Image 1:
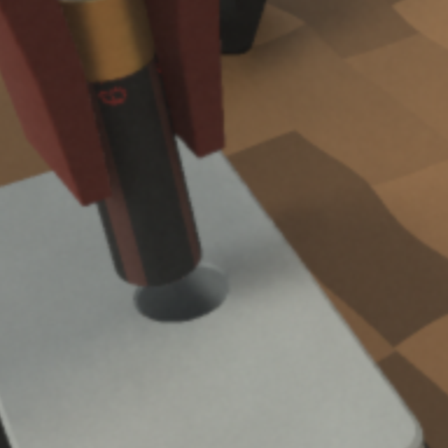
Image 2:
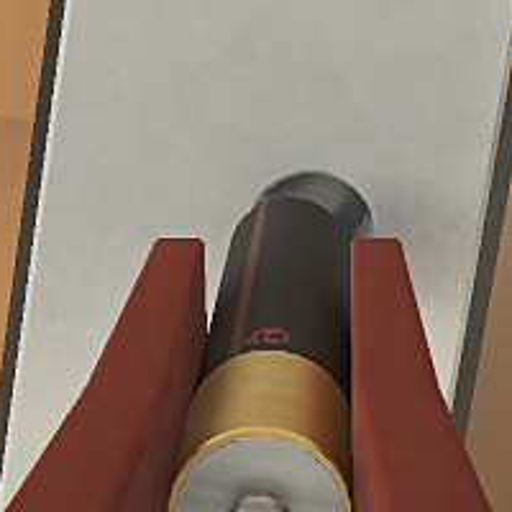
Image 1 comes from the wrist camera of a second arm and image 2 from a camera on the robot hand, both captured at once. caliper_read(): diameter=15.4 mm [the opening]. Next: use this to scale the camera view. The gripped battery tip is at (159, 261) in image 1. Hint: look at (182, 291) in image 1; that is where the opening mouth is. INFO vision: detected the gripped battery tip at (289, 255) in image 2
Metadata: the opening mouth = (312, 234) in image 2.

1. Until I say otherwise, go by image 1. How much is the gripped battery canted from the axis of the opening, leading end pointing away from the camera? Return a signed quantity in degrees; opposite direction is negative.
0

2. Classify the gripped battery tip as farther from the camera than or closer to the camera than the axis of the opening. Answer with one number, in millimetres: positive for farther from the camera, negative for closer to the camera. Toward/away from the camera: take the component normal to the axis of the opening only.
-0.4

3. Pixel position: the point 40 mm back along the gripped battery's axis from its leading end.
(102, 41)

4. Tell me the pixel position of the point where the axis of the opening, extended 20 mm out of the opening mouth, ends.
(157, 192)

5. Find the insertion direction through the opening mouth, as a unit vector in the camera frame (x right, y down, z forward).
[0.06, 0.76, 0.65]

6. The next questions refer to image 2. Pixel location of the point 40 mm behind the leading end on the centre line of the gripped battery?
(267, 445)

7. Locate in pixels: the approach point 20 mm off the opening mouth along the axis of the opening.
(307, 305)

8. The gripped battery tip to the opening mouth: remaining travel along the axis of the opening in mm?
7.4 mm

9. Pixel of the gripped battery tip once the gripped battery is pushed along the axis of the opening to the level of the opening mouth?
(292, 231)

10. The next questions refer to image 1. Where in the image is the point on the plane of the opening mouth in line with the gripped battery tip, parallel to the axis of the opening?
(168, 296)
